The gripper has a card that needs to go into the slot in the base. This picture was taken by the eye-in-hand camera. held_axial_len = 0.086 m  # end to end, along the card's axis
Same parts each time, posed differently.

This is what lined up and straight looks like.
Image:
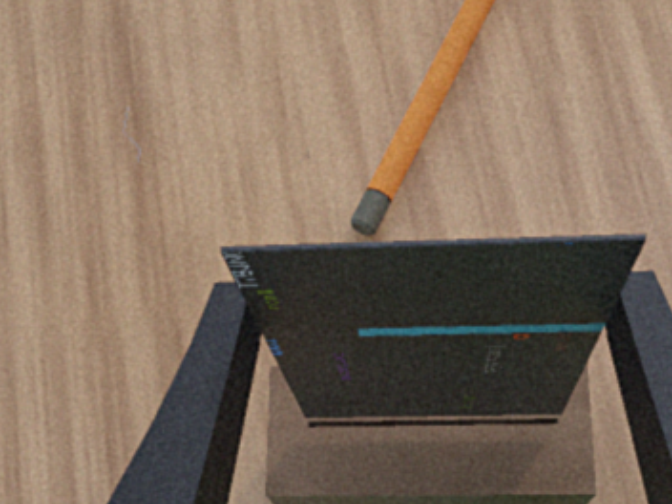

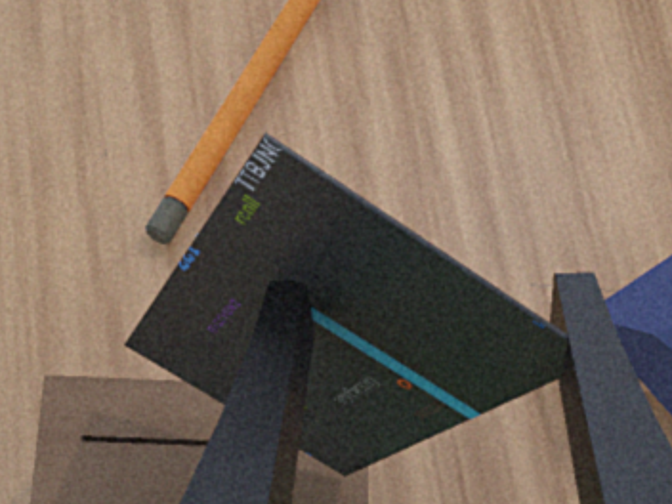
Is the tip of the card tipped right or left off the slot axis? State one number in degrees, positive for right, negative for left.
-17
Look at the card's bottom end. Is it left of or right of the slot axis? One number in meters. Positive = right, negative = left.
0.006
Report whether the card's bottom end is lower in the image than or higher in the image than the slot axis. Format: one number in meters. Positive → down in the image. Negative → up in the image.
-0.005
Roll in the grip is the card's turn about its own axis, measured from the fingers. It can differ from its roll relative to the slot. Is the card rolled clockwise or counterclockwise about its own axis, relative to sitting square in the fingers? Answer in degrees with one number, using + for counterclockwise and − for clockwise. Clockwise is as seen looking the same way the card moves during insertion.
-24
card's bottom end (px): (238, 411)
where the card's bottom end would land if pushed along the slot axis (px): (237, 421)
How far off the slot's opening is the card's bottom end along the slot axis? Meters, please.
Unclear from nearly end-on: roughly 0.000 to 0.021 m. A side view would settle it.

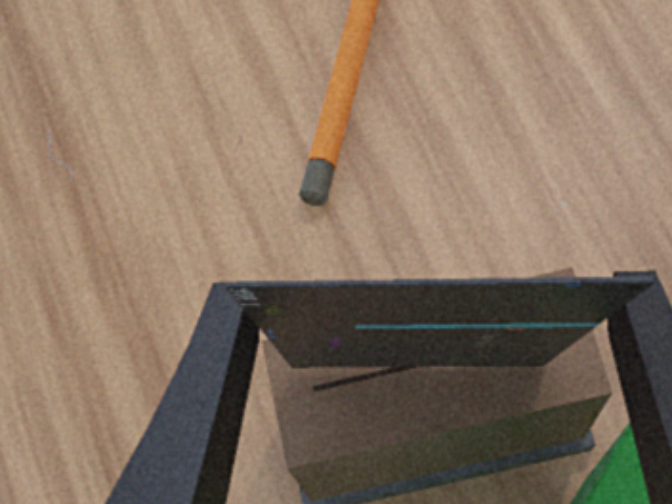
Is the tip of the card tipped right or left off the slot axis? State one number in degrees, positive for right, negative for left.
-3
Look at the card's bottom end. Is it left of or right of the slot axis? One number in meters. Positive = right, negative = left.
-0.004
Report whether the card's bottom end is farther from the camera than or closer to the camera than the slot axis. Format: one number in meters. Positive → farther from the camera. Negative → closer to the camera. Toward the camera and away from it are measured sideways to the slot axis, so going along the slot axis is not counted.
-0.001
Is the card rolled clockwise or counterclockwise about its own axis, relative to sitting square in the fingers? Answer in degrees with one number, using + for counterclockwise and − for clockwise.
0
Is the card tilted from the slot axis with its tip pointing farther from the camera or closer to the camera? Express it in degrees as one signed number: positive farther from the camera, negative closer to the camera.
11
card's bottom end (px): (417, 365)
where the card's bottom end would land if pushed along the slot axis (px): (417, 367)
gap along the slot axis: 0.001 m

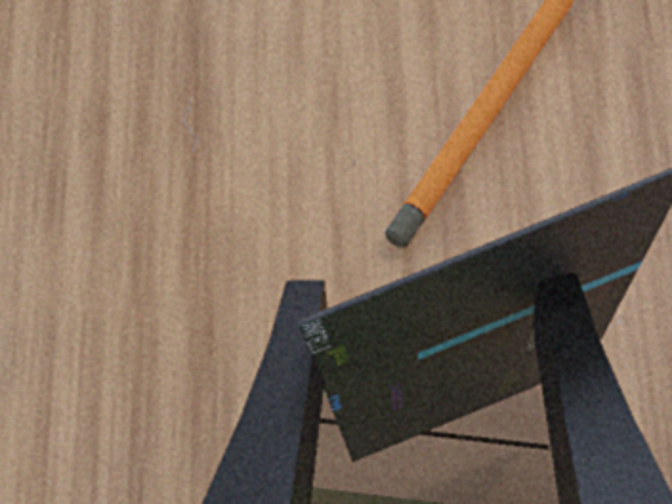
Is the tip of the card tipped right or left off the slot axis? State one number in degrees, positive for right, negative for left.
0
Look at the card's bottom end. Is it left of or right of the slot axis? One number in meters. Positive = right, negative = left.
0.008
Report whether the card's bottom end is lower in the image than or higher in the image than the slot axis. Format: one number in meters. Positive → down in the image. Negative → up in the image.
0.001
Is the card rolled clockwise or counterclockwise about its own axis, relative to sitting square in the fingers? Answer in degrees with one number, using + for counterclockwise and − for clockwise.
22
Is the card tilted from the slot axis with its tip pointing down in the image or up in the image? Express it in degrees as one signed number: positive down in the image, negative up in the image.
0
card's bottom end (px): (469, 412)
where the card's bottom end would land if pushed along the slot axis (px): (466, 436)
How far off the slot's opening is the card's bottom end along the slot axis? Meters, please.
Unclear from nearly end-on: roughly 0.012 to 0.036 m. A side view would settle it.

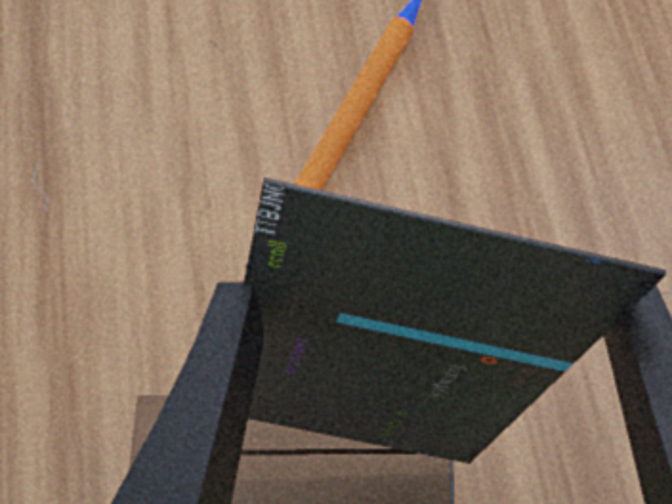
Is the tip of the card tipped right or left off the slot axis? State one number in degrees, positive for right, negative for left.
-14
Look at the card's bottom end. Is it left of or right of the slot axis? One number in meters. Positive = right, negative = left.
0.012
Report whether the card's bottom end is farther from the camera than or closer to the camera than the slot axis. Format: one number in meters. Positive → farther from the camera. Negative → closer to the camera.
-0.004
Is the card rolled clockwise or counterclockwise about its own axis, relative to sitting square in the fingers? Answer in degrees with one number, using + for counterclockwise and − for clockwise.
-7
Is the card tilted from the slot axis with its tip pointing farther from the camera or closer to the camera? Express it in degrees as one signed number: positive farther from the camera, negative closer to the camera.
5
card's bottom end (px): (345, 437)
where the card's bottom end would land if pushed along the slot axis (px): (349, 451)
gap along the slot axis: 0.009 m

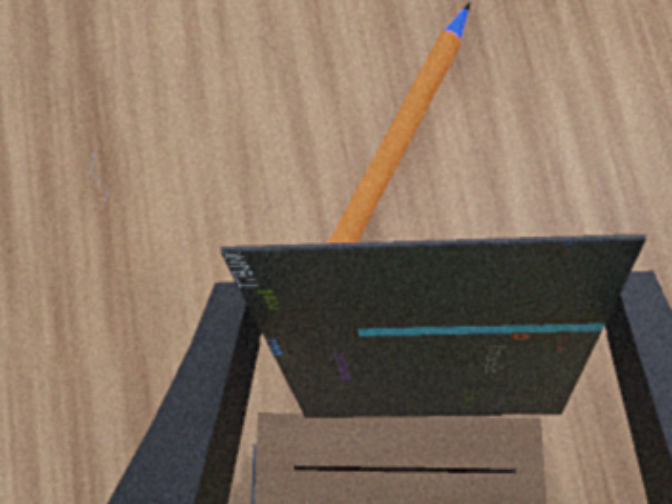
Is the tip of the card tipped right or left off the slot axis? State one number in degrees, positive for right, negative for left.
9
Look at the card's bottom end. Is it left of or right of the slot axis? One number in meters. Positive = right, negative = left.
0.001
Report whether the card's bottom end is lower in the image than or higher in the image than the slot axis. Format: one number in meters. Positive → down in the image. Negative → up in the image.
-0.005
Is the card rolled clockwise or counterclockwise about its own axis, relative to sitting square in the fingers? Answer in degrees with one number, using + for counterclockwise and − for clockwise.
0
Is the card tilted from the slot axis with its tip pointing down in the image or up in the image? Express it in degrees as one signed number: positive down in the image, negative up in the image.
-1
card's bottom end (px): (431, 414)
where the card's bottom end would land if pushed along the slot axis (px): (411, 451)
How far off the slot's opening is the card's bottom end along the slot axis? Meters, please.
Unclear from nearly end-on: roughly 0.023 to 0.047 m. A side view would settle it.

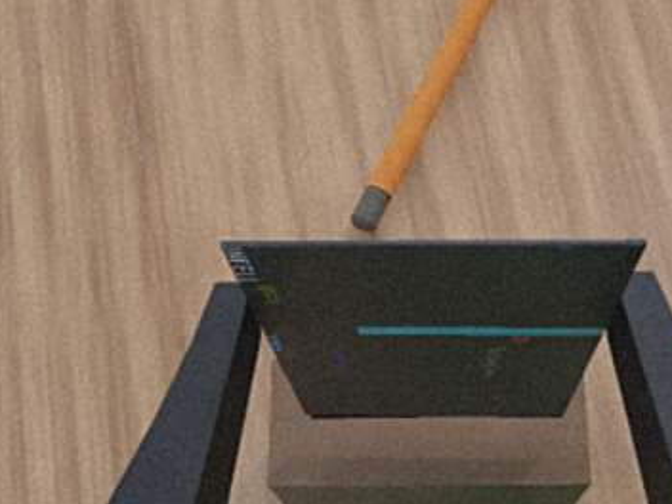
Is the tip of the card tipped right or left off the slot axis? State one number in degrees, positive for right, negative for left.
0
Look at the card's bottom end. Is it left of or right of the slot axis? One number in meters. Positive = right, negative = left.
0.000
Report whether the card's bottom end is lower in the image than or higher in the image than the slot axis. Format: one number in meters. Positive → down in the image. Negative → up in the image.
0.003
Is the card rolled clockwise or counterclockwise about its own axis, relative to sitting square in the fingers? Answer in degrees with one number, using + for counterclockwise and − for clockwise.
-2
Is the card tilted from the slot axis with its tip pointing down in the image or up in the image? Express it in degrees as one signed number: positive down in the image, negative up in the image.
0
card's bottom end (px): (431, 414)
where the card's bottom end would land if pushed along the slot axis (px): (432, 427)
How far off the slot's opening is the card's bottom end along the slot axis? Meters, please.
Unclear from nearly end-on: roughly 0.001 to 0.024 m. A side view would settle it.

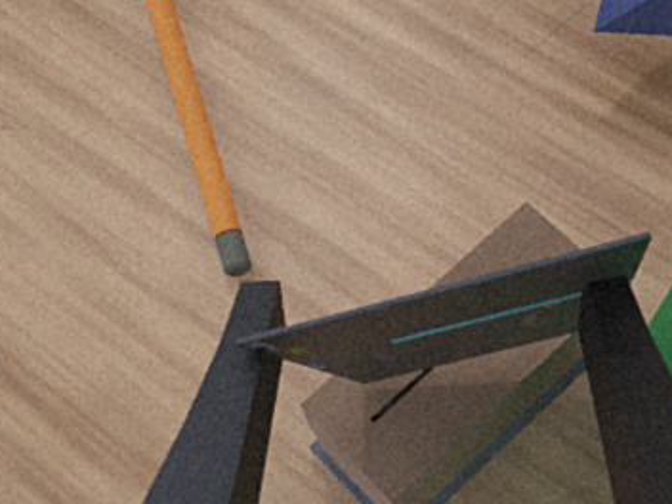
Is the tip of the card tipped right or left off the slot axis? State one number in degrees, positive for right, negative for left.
6
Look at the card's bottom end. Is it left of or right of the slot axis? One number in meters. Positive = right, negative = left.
0.005
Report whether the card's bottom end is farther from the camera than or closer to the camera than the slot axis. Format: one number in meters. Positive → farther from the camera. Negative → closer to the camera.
-0.005
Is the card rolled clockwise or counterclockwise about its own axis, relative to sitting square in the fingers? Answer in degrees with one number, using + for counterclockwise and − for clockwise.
12
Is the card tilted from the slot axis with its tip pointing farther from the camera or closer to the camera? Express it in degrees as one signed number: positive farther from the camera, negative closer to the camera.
14
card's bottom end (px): (485, 352)
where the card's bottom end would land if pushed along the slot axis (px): (484, 361)
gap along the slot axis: 0.006 m
